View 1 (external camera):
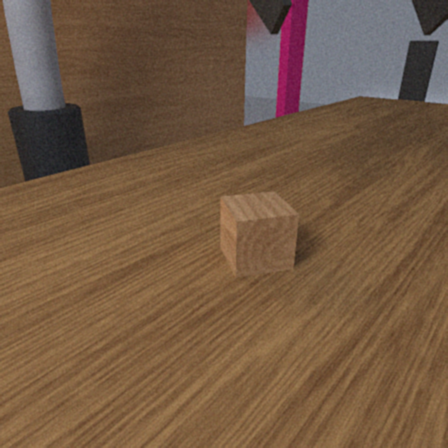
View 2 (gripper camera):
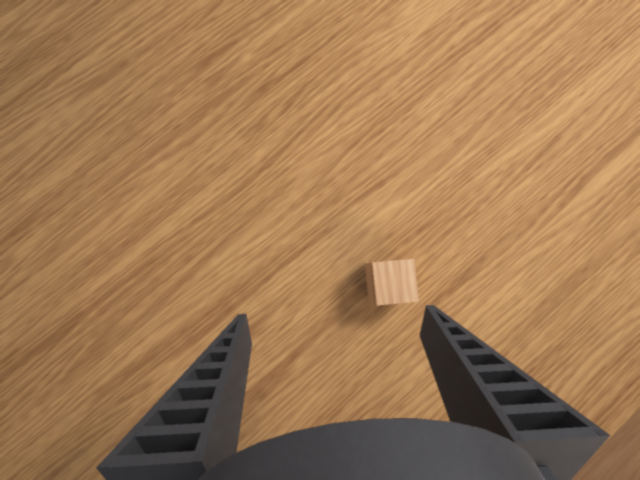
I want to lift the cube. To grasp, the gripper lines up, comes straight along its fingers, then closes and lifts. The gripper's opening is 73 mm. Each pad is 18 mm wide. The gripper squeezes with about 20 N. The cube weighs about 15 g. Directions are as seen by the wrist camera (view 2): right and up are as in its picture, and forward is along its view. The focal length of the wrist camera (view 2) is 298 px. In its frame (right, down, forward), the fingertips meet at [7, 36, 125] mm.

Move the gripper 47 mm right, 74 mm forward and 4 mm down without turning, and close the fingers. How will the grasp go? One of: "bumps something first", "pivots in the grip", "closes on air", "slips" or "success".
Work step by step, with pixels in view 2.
Open fingertips: [347, 301] and [455, 296]
Their height above the table: 35 mm
Way in: clear.
Between the pads: nothing. They close 2 mm short of it.
Answer: closes on air
